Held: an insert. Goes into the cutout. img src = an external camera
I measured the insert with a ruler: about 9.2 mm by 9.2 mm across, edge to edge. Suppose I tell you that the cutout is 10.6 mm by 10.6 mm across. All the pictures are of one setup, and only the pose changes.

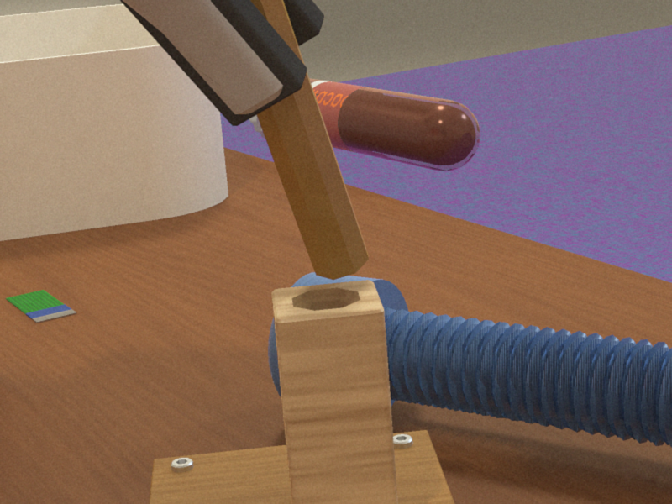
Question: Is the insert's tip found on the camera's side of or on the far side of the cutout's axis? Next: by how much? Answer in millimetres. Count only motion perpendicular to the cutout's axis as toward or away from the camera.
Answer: 14 mm to the far side
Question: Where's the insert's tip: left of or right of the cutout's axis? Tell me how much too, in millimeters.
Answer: 3 mm right
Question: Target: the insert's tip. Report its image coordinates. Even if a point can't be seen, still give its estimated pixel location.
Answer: (341, 260)

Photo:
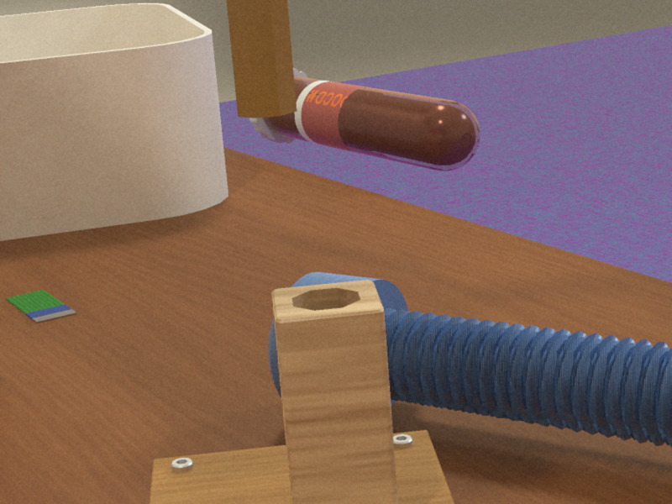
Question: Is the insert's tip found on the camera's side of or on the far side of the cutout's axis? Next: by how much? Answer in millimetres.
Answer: 7 mm to the far side
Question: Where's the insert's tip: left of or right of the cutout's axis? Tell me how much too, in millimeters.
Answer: 7 mm left
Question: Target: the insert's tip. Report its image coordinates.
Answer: (267, 111)

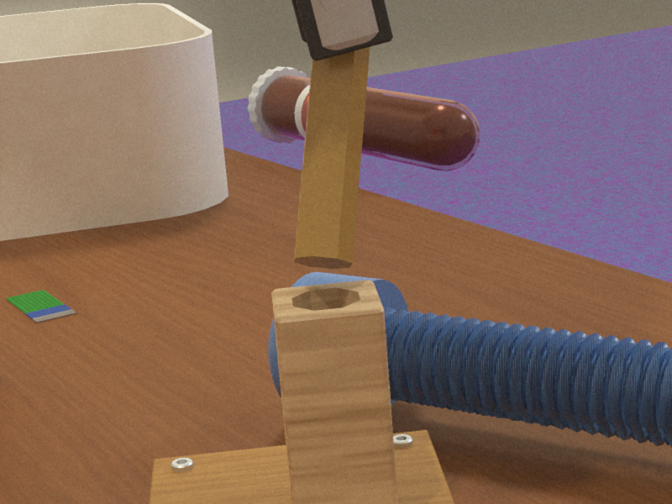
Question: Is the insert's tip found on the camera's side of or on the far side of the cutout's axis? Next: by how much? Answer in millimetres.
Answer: 5 mm to the far side
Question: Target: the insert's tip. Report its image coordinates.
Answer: (322, 262)

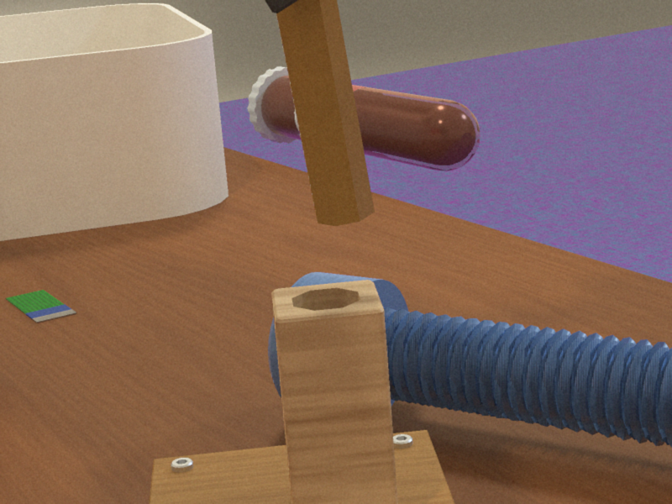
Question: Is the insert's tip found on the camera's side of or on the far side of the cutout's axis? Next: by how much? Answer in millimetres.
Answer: 6 mm to the far side
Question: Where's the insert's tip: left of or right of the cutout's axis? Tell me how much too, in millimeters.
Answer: 4 mm right
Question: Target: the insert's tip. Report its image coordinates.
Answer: (345, 213)

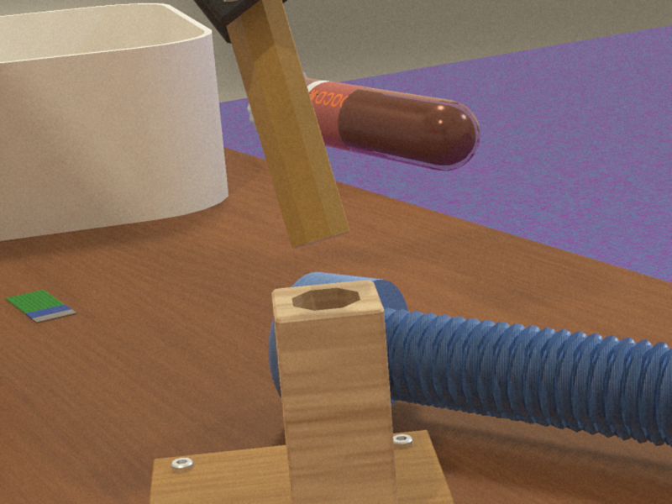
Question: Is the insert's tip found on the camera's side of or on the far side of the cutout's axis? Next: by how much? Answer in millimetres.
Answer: 2 mm to the camera's side
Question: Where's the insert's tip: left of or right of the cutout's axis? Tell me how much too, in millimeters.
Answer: 0 mm
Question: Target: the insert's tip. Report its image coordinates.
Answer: (321, 240)

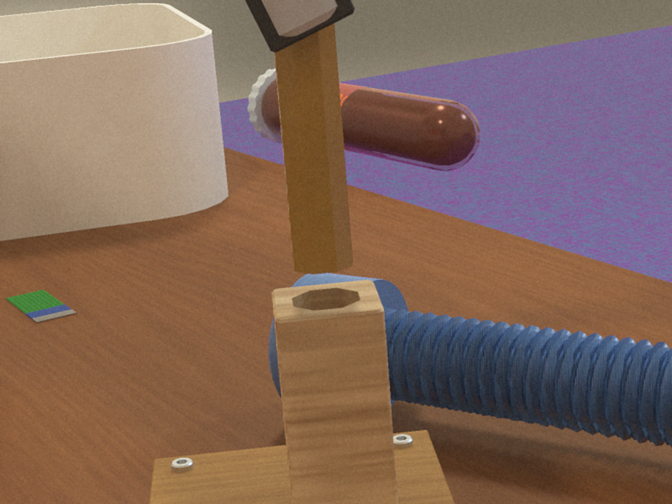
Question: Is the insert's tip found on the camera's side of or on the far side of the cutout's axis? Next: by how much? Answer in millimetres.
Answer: 0 mm
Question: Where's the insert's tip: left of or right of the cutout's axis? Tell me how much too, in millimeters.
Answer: 0 mm
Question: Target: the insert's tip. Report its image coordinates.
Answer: (323, 265)
